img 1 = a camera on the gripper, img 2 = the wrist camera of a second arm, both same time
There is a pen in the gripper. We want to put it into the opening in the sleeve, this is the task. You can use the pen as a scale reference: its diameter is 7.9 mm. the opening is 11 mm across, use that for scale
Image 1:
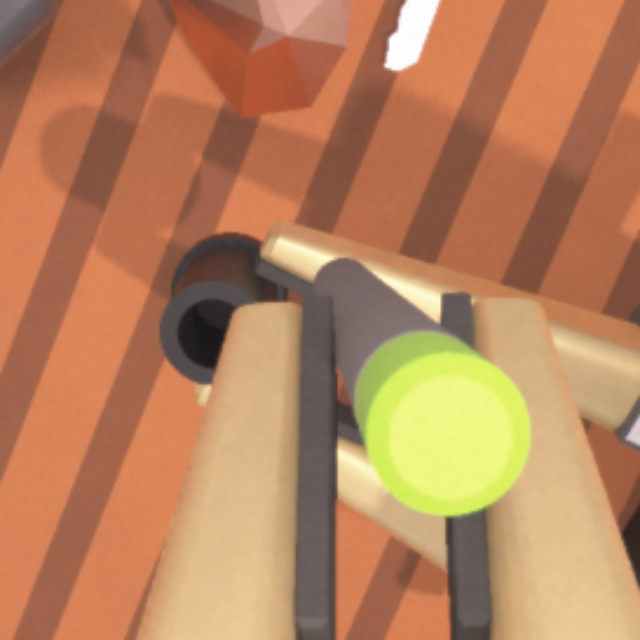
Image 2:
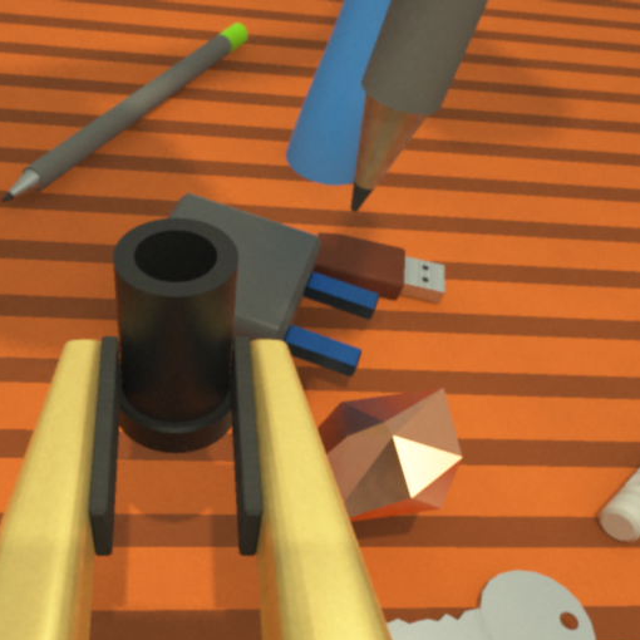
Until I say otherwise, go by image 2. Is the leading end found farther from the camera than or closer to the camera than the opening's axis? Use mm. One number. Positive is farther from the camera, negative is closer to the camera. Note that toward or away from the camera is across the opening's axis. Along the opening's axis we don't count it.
-9.7

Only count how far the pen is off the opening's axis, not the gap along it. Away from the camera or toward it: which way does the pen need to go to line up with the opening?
away

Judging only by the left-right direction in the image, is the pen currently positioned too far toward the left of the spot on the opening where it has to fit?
No

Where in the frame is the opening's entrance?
[175, 255]

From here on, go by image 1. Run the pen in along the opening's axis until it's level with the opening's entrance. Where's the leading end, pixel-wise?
[341, 258]

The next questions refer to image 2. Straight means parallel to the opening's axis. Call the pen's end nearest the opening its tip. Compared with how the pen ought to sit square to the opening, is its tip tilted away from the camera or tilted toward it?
Toward it

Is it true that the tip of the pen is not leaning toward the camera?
No

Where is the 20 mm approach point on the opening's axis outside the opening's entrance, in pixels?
[175, 115]

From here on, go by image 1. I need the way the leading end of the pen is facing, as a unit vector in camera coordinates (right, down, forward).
[-0.02, -0.13, 0.99]

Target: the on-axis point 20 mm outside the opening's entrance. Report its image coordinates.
[198, 371]

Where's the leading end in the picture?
[339, 282]

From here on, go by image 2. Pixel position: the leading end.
[354, 209]

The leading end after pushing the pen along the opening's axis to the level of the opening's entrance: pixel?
[333, 317]

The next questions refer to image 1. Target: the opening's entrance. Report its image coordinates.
[213, 334]

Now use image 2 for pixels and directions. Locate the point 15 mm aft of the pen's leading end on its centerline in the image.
[407, 76]

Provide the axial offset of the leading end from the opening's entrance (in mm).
15.7 mm

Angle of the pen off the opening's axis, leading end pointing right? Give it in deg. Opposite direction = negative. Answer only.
-10.4
